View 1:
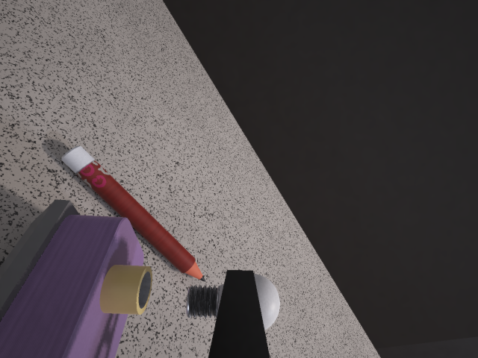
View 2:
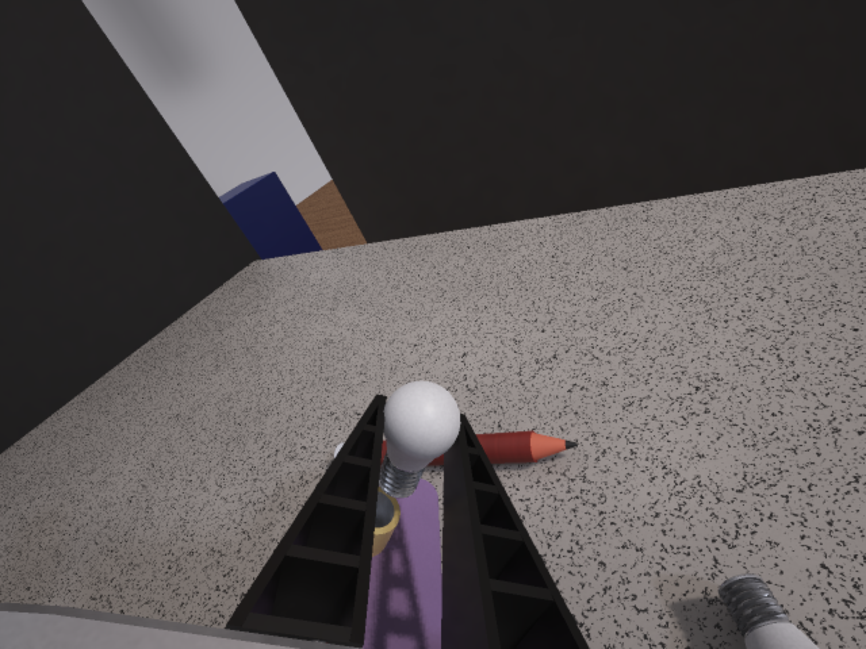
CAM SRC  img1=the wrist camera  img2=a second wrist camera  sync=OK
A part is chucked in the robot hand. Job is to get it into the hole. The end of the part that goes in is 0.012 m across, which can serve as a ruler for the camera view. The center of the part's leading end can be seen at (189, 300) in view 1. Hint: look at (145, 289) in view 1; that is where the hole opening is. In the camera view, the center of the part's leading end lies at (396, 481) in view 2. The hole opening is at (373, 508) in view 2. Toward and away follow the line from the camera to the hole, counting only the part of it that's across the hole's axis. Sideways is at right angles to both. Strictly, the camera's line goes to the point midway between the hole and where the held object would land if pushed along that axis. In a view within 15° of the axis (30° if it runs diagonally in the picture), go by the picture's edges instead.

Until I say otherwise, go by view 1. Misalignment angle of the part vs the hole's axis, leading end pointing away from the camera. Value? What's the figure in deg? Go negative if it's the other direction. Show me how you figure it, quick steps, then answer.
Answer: If it were straight, the part would be seen about 82° from end-on
It's seen about 80° from end-on
Its rear end leans 82 - 80 = 2° nearer to the camera, so its leading end points further from the camera
Final answer: 2
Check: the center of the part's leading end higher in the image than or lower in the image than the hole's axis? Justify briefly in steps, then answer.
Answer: Leading end at (189, 300), hole at (145, 289)
Gap along the axis ≈ 17.5 mm
Pushed straight in, it lands at (144, 298)
Its miss has a component of 9.4 px toward the bottom of the picture
Scale that way ≈ 2.85 px/mm
Offset = 9.4 / 2.85 = 3.3 mm
Final answer: Lower
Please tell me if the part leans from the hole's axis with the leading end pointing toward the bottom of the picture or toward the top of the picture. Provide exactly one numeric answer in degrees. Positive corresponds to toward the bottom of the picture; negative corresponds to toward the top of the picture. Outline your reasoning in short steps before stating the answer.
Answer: Leading end at (189, 300)
30 mm back along its center line: (265, 302)
If it were straight, that would be at (265, 304)
The difference has a component of 2.3 px toward the top of the picture
At about 2.84 px/mm, that's 2.3 / 2.84 = 0.8 mm
Its rear end leans asin(0.8 / 30) = 2° that way, so its leading end points toward the bottom of the picture
Final answer: 2
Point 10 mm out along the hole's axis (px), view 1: (170, 290)
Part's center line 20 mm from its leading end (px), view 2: (416, 433)
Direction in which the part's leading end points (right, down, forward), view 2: [-0.29, 0.82, 0.49]
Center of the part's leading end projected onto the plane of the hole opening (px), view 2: (379, 517)
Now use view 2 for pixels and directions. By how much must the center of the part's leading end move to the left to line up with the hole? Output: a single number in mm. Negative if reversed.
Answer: 2.8
